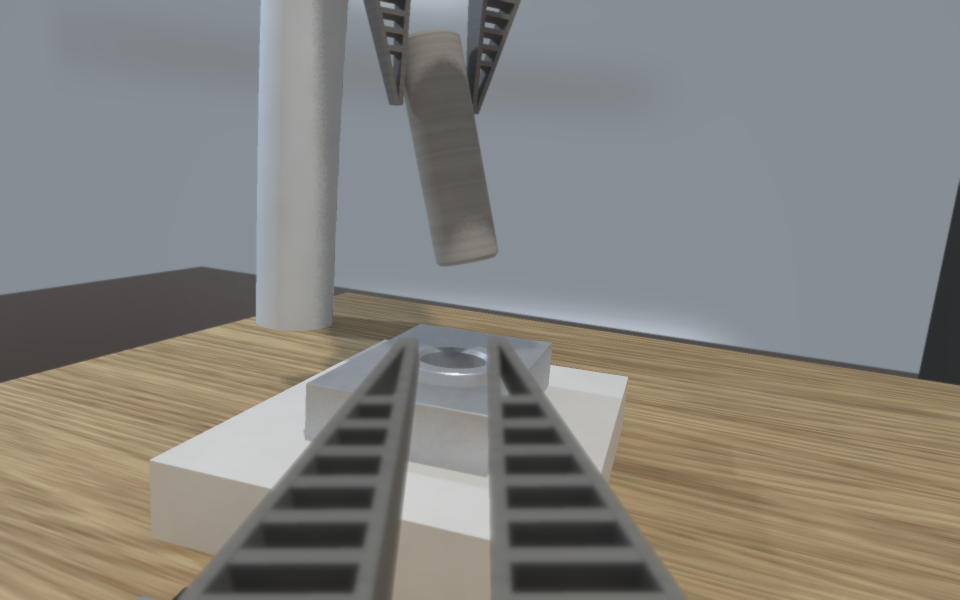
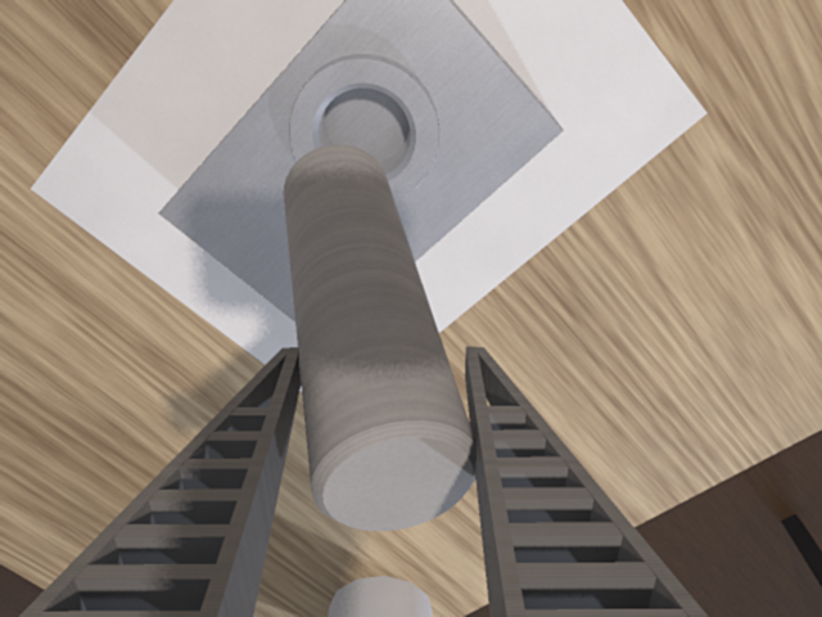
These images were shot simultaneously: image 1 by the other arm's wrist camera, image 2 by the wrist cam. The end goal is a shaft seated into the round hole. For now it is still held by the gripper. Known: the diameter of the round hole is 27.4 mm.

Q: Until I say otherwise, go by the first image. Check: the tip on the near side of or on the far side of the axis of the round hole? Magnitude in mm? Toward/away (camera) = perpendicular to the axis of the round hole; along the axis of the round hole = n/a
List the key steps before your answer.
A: The first image: tip at (468, 261), round hole at (453, 357)
The second image: tip at (336, 190), round hole at (364, 136)
Let g be the gap along the axis, d the offset away from the first image's camera, and s the offset to the right in the first image
s ≈ 3.2 mm
In the first image it looks 38.9 mm out along the axis: 0.96 g + 0.28 d = 38.9
In the second image it looks 14.0 mm out along the axis: 0.28 g + 0.93 d - 0.22 s = 14.0
Solving: g = 39.4 mm, d = 4.0 mm
=> Far side, 4.0 mm

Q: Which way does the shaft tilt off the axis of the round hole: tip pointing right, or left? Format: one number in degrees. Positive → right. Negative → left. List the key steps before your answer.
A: Tip at (468, 261)
50 mm back along its center line: (445, 136)
If it were straight, that would be at (476, 134)
The difference has a component of 31.6 px left
At about 2.56 px/mm, that's 31.6 / 2.56 = 12.3 mm
Its tail end leans asin(12.3 / 50) = 14° that way, so its tip points right
=> 14

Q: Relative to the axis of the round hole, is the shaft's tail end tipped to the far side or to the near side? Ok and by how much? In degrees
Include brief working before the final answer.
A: If it were straight, the shaft would be seen about 82° from end-on
It's seen about 86° from end-on
Its tail end leans 86 - 82 = 4° to the far side, so its tip points to the near side
=> Far side, 4 degrees
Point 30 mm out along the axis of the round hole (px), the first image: (458, 285)
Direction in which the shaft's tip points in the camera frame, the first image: [0.18, 0.98, 0.13]
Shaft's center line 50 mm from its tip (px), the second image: (364, 321)
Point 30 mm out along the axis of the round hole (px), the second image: (357, 169)
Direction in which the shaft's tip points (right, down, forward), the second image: [-0.19, -0.63, 0.75]
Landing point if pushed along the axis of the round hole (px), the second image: (348, 143)
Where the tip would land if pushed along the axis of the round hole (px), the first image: (461, 355)

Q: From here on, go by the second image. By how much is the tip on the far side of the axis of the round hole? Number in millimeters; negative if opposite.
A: 3.3

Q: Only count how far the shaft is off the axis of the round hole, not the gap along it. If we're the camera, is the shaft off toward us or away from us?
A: away from us

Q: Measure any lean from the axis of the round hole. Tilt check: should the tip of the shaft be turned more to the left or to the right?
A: right
